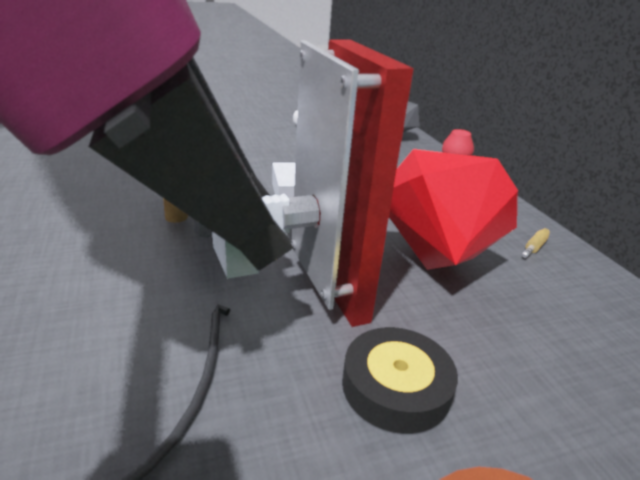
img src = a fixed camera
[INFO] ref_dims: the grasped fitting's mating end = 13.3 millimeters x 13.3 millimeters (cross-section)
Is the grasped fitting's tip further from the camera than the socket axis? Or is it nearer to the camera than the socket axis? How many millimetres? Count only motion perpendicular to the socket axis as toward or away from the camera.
1.7 mm nearer
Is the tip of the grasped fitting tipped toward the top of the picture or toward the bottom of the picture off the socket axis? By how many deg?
0.1° up
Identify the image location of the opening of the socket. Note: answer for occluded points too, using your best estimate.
(314, 211)
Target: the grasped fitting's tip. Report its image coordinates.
(314, 210)
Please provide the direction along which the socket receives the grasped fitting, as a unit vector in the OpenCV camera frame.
[0.93, -0.13, 0.34]
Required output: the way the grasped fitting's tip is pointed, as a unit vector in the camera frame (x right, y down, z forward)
[0.93, -0.13, 0.34]
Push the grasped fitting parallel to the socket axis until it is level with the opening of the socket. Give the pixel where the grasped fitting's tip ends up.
(315, 210)
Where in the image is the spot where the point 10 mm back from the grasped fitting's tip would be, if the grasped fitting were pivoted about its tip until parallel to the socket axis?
(293, 212)
